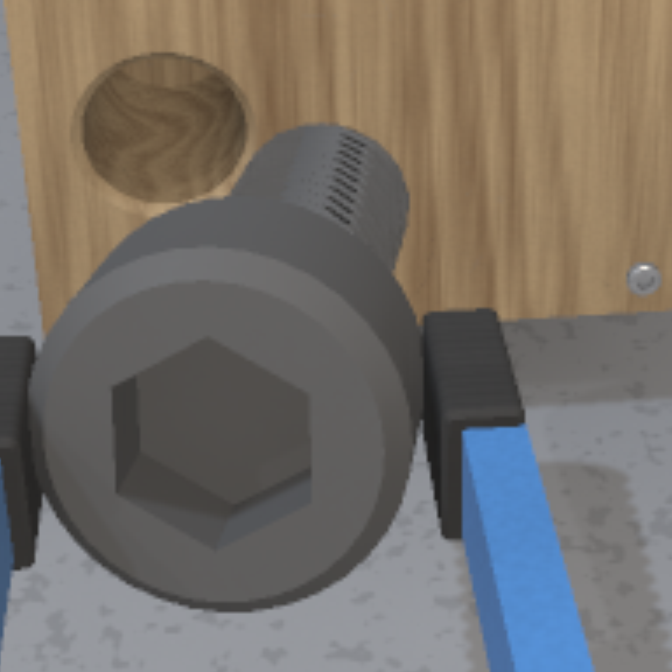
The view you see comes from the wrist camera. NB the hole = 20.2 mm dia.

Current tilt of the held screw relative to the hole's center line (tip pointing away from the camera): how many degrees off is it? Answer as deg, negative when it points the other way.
13

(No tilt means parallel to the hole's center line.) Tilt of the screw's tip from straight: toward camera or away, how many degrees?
Away, 13°

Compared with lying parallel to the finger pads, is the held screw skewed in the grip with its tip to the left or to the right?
Right

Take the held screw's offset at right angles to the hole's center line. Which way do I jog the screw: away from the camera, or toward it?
toward

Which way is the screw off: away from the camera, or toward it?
away

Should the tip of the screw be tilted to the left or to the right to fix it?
The tip should be tilted to the left.

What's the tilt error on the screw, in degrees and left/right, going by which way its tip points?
11° right
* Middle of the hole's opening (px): (164, 137)
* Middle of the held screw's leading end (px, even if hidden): (324, 203)
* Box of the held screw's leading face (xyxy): [247, 127, 403, 278]
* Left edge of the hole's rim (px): (81, 140)
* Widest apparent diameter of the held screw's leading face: 158 px
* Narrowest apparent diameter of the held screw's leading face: 149 px
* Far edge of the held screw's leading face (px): (323, 278)
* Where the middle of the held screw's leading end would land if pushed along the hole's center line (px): (315, 135)
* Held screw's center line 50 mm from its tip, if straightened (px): (361, 482)
